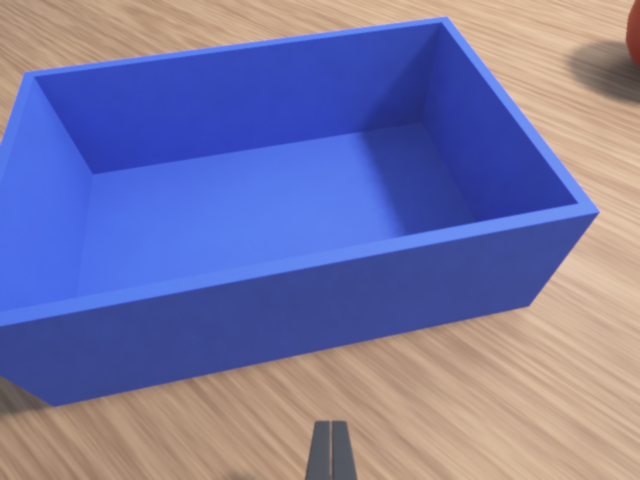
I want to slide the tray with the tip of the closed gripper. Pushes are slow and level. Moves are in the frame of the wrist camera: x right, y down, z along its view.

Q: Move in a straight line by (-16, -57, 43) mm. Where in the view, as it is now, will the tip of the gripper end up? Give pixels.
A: (281, 209)

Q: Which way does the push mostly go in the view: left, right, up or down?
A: up

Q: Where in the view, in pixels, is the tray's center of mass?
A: (276, 201)

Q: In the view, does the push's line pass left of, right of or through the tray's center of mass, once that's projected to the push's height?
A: Through it

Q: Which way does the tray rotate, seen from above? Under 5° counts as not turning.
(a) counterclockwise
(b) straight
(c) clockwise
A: b

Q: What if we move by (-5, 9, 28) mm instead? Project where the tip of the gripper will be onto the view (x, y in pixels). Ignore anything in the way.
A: (313, 420)

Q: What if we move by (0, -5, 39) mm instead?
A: (327, 362)
